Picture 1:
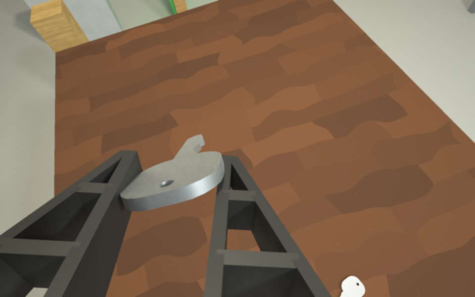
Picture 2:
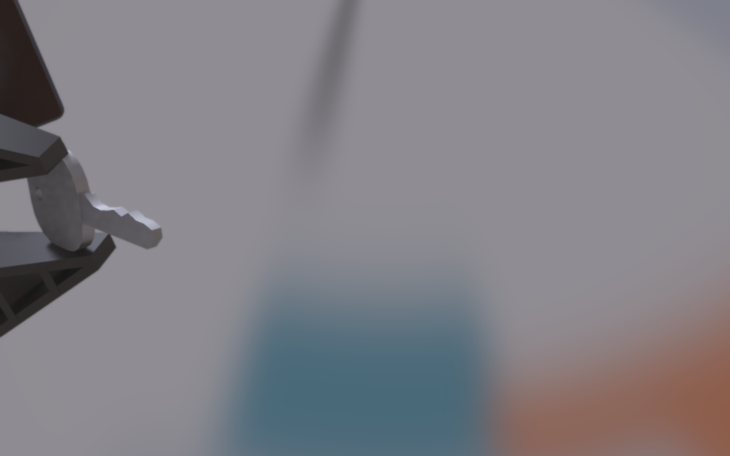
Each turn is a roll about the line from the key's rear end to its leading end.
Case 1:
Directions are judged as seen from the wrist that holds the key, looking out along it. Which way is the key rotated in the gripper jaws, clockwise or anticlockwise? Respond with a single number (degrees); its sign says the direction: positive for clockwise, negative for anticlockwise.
-18
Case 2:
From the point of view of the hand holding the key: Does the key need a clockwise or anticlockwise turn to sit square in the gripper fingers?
Clockwise
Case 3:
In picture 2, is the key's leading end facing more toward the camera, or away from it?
Toward
